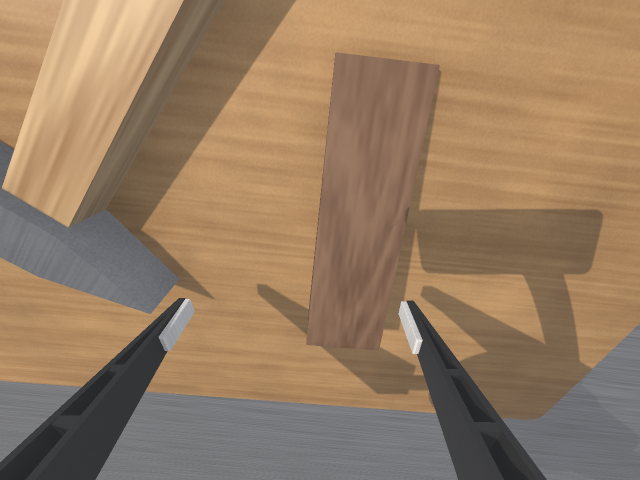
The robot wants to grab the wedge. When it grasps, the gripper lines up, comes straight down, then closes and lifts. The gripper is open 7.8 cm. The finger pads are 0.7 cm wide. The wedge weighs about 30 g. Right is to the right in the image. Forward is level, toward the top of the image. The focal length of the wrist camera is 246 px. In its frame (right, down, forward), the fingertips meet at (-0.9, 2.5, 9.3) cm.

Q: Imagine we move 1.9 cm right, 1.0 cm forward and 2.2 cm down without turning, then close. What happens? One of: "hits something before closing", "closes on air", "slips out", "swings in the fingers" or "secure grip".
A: secure grip

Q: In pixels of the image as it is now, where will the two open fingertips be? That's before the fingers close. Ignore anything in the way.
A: (254, 252) and (434, 253)

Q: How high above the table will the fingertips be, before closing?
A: 0.7 cm

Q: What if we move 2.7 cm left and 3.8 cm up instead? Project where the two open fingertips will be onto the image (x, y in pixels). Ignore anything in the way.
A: (12, 412) and (327, 417)

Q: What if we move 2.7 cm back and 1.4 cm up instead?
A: (194, 382) and (397, 385)

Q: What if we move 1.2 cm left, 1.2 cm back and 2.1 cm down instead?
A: (195, 292) and (358, 293)
